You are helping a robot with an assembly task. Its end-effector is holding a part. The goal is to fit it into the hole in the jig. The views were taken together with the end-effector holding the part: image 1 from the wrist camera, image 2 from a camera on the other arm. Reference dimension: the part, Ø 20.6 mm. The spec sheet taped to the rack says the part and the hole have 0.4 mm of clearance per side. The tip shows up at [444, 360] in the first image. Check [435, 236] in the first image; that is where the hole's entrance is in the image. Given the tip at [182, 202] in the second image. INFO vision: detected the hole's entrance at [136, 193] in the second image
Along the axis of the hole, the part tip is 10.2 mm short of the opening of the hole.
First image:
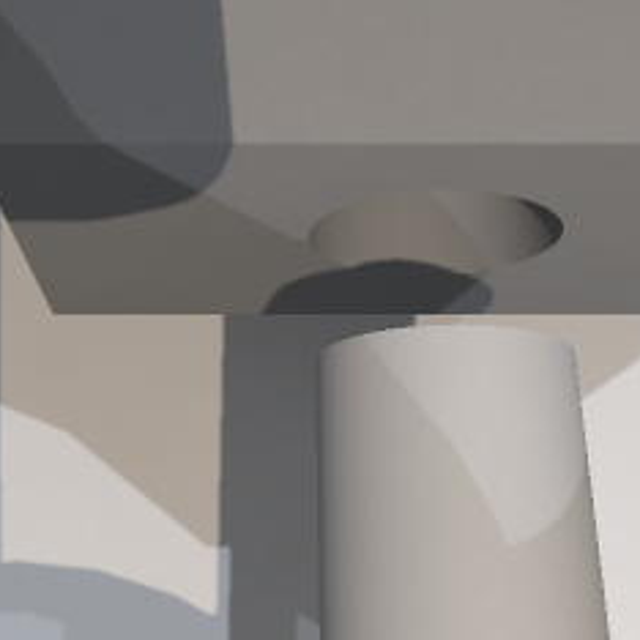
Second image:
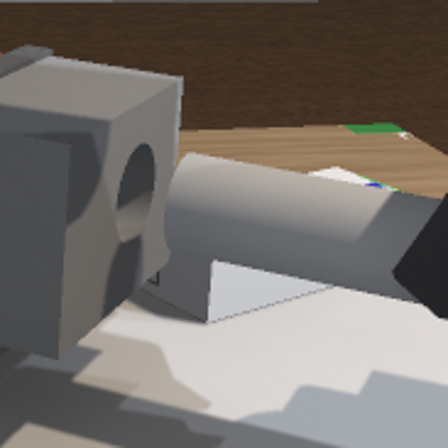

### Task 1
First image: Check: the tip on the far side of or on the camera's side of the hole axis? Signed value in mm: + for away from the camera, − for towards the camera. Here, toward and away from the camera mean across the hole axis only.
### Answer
-0.1
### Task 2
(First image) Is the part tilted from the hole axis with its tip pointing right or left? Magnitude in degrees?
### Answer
0 degrees
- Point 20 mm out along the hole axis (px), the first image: [452, 493]
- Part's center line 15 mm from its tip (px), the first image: [458, 570]
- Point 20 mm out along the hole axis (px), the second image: [227, 211]
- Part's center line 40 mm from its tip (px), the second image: [374, 240]
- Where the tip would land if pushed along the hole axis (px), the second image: [136, 193]
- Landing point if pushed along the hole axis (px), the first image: [435, 235]
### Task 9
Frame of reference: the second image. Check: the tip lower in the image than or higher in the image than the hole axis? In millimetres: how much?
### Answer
Higher, 0.1 mm
